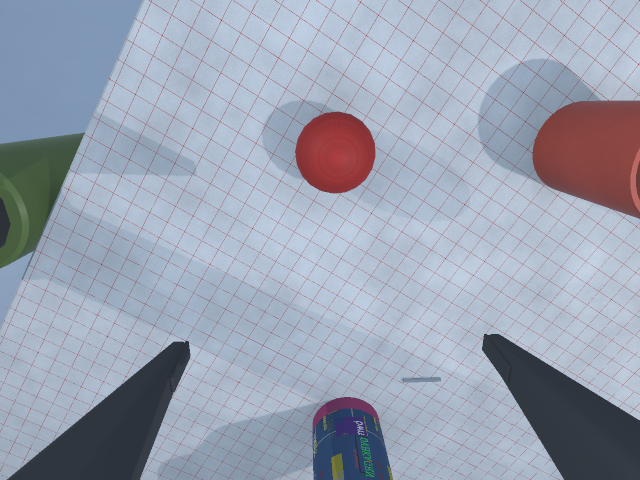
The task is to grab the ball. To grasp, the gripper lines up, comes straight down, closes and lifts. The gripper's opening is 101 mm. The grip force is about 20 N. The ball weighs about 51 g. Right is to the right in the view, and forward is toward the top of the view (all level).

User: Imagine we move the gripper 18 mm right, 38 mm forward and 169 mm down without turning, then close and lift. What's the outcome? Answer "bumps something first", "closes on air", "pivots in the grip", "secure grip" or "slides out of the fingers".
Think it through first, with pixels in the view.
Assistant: Open fingertips: (274, 165) and (417, 164)
Their height above the table: 22 mm
Way in: clear.
The fingers overlap it by 32 mm from their tips.
Width at the pads: 52 mm
Once gripped, the pads press on it about 10° from head-on.
Weight: about 51 g
Center of mass: (335, 153), 9 mm horizontally from the middle of where it's gripped
The pads can hold that.
Answer: secure grip
